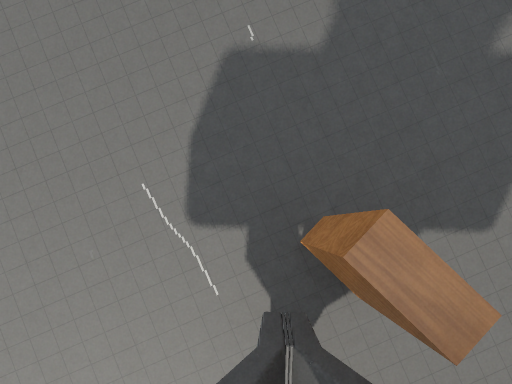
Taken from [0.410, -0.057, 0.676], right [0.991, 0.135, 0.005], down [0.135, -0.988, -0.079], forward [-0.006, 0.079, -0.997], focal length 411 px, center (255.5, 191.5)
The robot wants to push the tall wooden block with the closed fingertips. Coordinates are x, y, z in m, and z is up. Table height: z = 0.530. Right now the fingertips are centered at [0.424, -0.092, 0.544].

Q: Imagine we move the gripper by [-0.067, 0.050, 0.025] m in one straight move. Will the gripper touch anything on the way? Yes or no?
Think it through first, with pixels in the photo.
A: Path of the gripper's tip: [283, 344] to [63, 143]
Height above the table: 0.014 m to 0.039 m
Nothing is in the way.
Answer: No

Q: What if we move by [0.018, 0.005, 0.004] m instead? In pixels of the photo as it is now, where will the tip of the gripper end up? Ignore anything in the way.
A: [344, 340]

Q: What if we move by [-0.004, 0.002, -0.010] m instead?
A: [269, 327]
